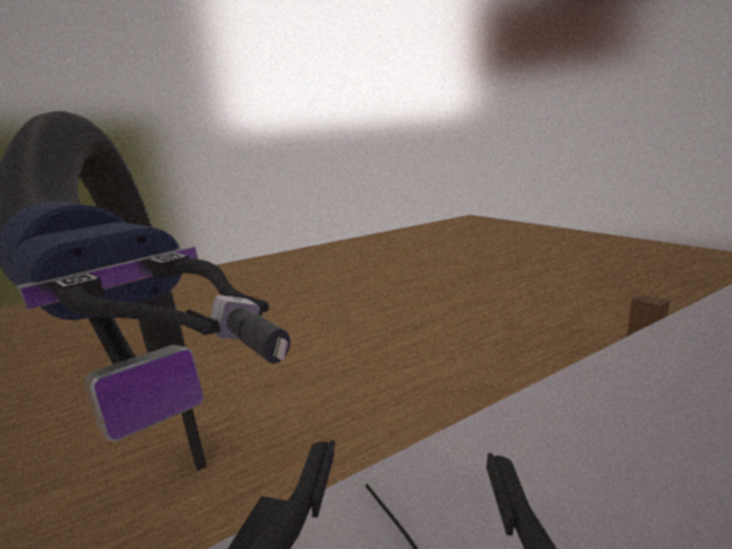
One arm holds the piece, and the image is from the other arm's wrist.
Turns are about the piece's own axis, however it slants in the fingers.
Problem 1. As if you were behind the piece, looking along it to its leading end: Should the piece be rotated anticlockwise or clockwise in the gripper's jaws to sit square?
Clockwise
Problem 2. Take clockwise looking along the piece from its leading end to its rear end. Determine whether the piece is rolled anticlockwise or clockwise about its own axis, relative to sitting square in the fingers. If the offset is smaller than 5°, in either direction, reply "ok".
Clockwise
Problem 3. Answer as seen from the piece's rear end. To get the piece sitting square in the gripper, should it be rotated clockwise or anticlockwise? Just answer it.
Clockwise
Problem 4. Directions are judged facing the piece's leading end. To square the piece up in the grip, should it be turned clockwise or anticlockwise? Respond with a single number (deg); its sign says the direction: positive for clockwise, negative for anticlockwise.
-24
